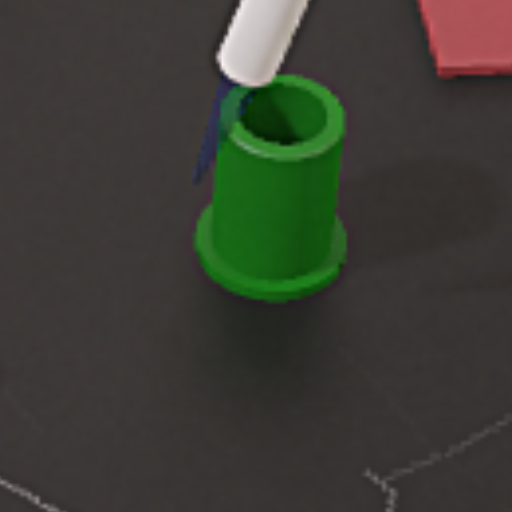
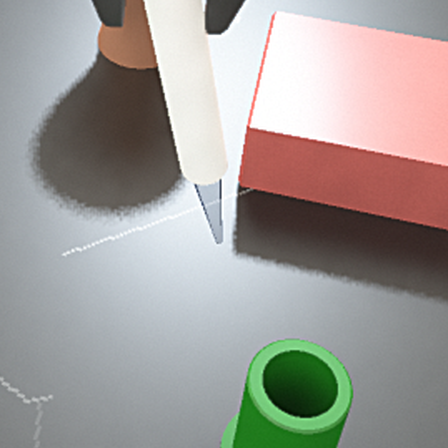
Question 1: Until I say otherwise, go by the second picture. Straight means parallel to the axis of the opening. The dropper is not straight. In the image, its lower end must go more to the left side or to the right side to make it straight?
left
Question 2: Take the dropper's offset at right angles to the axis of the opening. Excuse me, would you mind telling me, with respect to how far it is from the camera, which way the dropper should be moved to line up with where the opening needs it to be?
Nearer the camera
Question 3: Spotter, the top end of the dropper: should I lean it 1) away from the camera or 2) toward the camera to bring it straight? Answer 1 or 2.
1
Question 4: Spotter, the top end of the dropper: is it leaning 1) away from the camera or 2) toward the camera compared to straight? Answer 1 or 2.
2
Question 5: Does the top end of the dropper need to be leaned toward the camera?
No
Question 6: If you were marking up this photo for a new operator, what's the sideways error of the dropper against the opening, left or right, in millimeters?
Left, 17.3 mm
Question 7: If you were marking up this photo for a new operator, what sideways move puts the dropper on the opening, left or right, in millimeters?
Right, 17.3 mm
